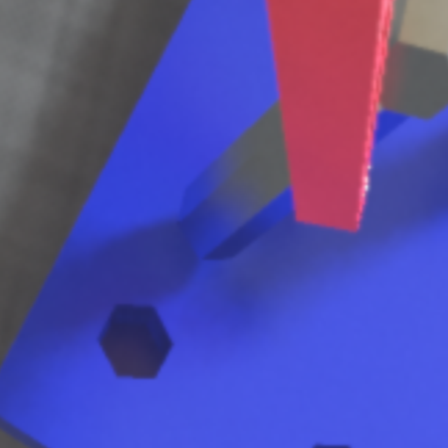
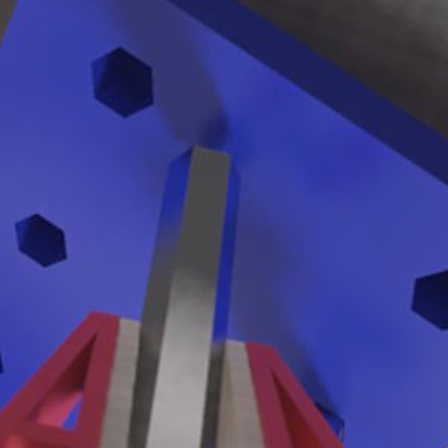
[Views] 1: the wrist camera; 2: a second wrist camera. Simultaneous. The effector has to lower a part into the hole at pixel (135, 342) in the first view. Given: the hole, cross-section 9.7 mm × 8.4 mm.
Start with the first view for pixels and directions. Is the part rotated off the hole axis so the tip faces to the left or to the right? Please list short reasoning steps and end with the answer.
Tip at [206, 226]
30 mm back along its center line: [359, 92]
If it were straight, that would be at [249, 130]
The difference has a component of 116.3 px to the right
At about 10.02 px/mm, that's 116.3 / 10.02 = 11.6 mm
Its tail end leans asin(11.6 / 30) = 23° that way, so its tip points to the left
So: Left

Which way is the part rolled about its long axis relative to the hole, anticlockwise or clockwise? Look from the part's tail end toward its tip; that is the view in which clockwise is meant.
Anticlockwise

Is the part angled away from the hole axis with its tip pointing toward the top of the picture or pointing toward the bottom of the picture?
Down

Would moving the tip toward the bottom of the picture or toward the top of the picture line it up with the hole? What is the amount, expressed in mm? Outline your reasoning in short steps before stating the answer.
Tip at [206, 226], hole at [135, 342]
Gap along the axis ≈ 4.3 mm
Pushed straight in, it lands at [201, 236]
Its miss has a component of 108.5 px toward the top of the picture
Scale that way ≈ 8.86 px/mm
Offset = 108.5 / 8.86 = 12.2 mm
So: Down, 12.2 mm

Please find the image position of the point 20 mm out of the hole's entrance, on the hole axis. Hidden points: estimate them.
[150, 304]

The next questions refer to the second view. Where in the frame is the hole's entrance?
[122, 83]

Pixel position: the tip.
[205, 167]

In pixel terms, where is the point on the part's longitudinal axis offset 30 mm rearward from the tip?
[174, 399]

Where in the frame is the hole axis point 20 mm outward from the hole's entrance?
[45, 143]

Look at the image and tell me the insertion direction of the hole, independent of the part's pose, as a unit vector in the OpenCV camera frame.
[0.32, -0.43, 0.84]

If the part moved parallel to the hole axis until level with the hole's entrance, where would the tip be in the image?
[215, 153]
